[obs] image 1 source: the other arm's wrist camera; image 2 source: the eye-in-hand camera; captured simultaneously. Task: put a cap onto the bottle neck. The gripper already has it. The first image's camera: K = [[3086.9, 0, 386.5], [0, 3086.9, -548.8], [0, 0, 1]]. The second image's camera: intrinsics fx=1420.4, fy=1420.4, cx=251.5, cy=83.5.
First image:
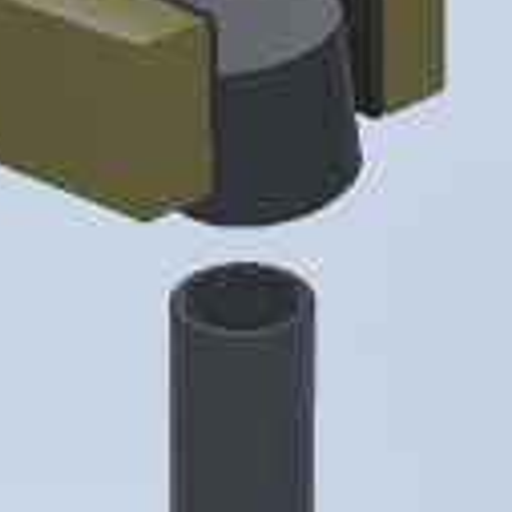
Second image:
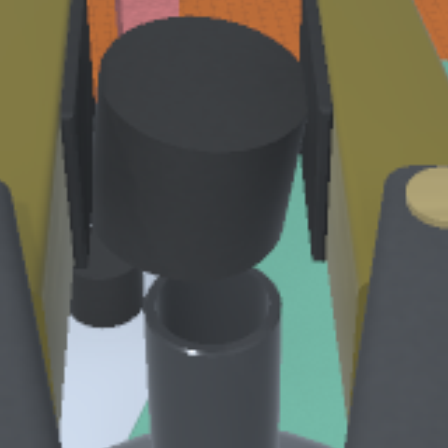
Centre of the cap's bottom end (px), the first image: (263, 175)
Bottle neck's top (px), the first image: (242, 298)
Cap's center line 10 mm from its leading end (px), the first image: (245, 56)
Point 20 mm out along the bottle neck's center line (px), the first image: (242, 54)
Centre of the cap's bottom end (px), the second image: (185, 210)
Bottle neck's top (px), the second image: (212, 303)
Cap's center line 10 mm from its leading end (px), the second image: (201, 110)
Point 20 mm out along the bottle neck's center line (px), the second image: (209, 100)
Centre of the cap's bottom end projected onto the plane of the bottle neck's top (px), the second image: (188, 302)
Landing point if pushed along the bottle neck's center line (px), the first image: (263, 290)
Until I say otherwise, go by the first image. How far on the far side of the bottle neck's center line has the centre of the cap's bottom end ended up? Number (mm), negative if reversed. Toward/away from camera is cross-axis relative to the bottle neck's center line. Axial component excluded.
+1.1
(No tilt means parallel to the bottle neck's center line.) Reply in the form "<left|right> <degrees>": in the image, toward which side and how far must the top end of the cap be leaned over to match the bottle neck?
right 8
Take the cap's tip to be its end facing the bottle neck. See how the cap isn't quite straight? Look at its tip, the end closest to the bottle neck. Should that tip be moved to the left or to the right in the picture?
Left
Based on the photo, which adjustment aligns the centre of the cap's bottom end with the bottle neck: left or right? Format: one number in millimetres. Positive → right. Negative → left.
-1.6
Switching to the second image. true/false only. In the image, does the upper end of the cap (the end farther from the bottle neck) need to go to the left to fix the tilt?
true
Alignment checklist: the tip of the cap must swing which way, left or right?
right
